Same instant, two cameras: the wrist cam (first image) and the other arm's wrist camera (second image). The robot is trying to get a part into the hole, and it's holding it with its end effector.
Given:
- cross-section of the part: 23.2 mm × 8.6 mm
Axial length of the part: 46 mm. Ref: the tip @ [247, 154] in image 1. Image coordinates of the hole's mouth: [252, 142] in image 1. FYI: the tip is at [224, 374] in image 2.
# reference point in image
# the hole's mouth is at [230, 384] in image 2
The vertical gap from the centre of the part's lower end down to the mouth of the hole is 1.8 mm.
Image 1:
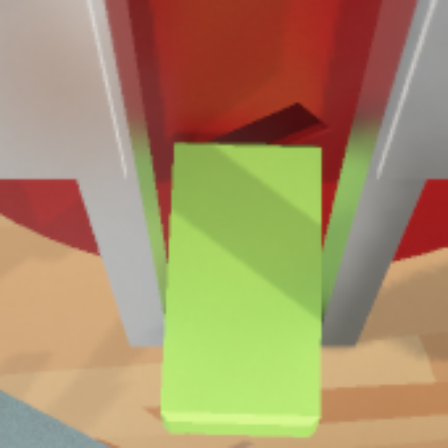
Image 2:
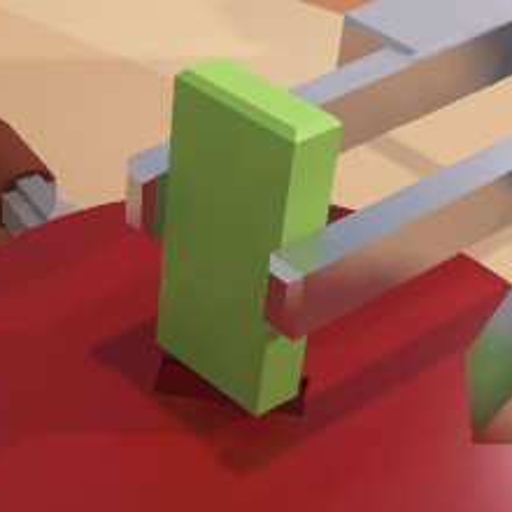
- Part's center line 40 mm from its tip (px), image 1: [240, 388]
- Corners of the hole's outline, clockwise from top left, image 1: [180, 155], [297, 104], [329, 129], [214, 176]
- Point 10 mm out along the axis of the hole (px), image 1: [253, 199]
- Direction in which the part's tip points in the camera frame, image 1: [0.03, -0.96, 0.27]
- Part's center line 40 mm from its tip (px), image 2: [252, 136]
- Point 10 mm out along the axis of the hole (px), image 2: [236, 333]
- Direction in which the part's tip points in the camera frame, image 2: [-0.02, 0.70, 0.71]
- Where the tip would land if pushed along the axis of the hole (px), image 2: [223, 382]
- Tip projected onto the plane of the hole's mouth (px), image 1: [247, 144]
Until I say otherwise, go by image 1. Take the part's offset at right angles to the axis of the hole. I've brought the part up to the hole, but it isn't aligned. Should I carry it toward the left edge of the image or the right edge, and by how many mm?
The right edge, 1 mm
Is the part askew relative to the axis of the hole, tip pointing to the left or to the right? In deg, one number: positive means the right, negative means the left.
2
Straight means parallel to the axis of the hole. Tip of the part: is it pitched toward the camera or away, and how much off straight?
Away, 2°
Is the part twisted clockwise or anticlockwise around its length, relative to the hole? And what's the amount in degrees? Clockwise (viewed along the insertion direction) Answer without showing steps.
Clockwise, 38°
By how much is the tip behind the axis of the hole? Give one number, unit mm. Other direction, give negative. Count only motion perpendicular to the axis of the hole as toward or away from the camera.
1
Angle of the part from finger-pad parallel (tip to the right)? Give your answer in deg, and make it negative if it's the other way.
2
